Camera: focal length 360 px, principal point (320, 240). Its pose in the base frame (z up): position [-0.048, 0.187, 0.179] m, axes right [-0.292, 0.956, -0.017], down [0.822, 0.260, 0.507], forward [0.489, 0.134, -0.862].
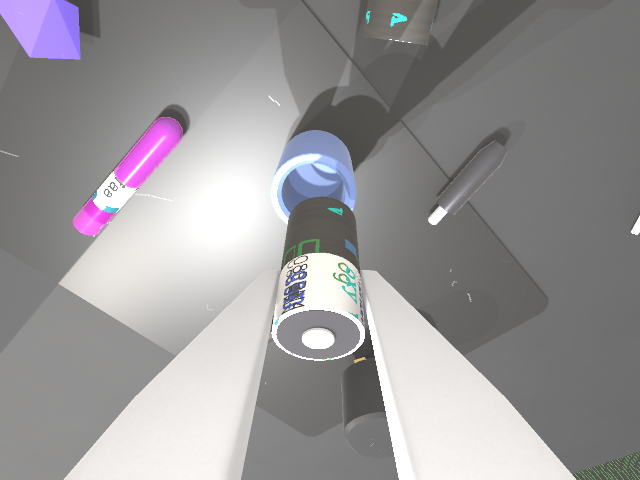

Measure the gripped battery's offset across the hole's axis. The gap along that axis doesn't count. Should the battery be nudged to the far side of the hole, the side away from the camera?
No
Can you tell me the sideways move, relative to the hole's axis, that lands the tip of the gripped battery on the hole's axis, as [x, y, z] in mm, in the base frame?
[-2.2, -4.7, 0.0]
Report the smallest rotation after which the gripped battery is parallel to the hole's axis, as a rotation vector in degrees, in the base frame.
[3, -10, 0]
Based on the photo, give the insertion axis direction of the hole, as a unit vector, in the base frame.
[0.00, 0.00, -1.00]
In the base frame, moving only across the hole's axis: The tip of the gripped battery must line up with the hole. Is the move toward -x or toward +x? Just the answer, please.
-x
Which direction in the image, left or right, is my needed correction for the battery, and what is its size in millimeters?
Left, 4.0 mm
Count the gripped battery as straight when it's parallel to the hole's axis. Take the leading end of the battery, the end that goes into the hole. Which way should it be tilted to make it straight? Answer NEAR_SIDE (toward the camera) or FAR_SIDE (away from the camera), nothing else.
FAR_SIDE
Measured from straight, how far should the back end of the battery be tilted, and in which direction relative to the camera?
11°, toward the camera
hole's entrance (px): (313, 195)
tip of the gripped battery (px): (322, 224)
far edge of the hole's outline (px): (312, 224)
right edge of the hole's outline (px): (345, 197)
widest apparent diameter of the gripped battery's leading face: 68 px
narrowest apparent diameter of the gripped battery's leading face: 53 px
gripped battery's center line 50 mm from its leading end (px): (318, 336)
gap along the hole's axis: 18.9 mm
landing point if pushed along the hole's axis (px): (322, 203)
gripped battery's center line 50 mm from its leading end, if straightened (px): (319, 313)
